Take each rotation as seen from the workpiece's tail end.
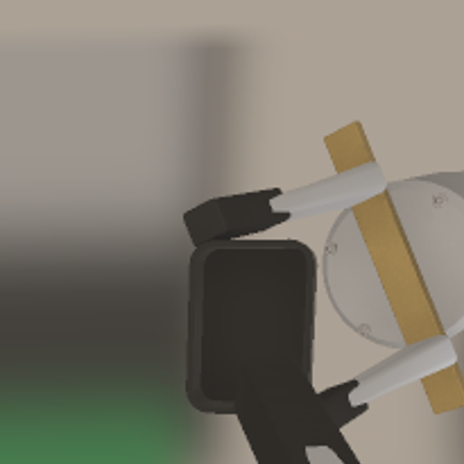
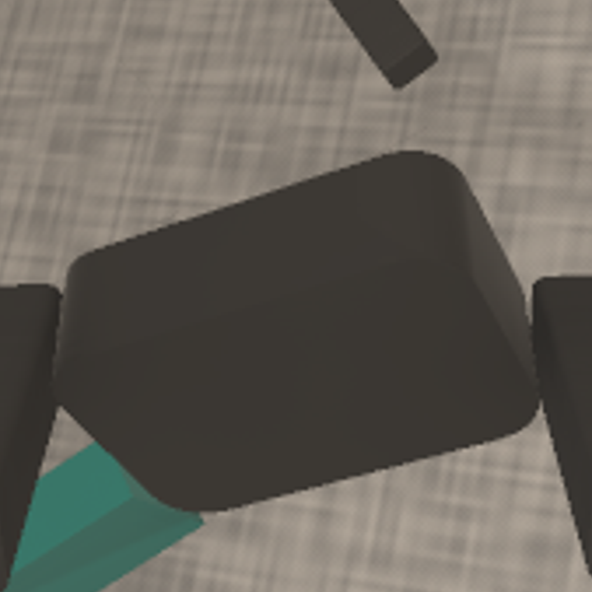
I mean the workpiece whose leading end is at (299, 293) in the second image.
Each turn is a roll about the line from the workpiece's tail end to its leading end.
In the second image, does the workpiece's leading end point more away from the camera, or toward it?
away
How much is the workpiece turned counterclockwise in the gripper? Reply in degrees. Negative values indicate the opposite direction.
24
